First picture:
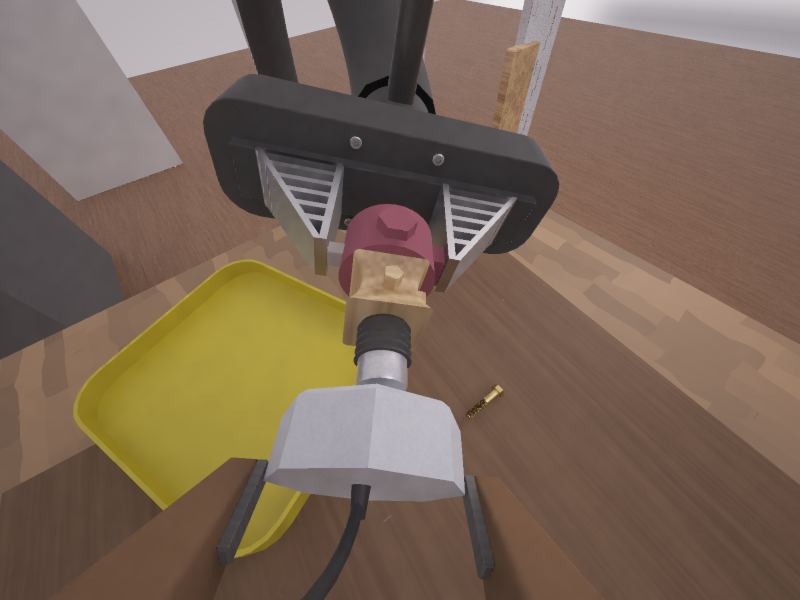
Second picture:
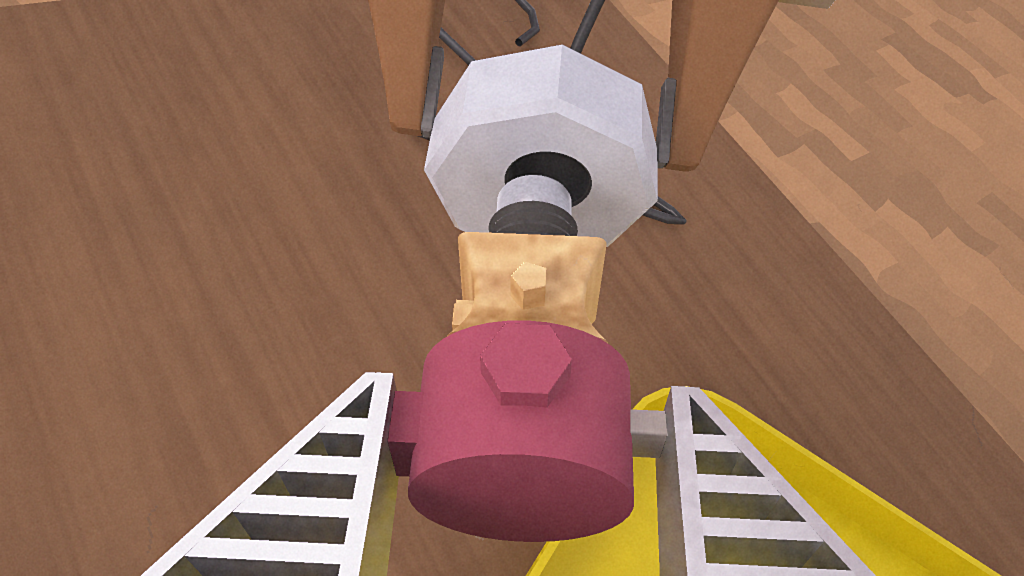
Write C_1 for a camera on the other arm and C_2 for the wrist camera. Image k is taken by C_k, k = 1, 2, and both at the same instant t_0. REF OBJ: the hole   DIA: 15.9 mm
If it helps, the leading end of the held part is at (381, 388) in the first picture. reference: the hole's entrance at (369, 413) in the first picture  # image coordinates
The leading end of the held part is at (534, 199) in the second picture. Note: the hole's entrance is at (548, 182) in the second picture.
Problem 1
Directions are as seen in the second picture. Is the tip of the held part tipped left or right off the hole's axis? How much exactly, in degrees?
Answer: 2.2 degrees left
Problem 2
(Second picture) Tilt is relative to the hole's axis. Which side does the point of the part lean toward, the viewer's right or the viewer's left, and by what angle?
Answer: The viewer's left, 2.2°
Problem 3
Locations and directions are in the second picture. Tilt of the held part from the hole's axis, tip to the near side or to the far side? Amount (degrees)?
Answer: 0.7 degrees to the far side
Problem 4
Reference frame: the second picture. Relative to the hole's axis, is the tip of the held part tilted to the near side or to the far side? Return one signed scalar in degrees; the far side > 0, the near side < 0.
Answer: +0.7
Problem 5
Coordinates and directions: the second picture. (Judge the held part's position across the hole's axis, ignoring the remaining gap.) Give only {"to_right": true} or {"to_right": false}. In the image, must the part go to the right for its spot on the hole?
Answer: {"to_right": true}
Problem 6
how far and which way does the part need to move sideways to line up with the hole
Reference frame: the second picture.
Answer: 2 mm right
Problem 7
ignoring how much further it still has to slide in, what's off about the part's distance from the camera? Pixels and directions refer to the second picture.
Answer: it's too close
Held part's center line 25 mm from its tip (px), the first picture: (385, 312)
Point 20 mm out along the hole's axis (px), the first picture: (376, 345)
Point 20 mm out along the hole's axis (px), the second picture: (540, 264)
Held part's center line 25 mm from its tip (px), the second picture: (529, 308)
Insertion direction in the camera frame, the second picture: [0.09, -0.81, 0.58]
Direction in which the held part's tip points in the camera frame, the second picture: [0.05, -0.81, 0.59]
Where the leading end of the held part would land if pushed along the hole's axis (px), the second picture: (536, 174)
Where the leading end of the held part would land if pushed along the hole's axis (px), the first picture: (379, 411)
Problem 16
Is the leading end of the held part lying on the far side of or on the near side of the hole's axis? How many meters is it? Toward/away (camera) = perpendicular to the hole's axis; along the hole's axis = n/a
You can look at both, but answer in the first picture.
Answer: 0.002 m to the near side
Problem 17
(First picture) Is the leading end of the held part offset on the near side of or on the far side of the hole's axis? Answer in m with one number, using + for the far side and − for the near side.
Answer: -0.002
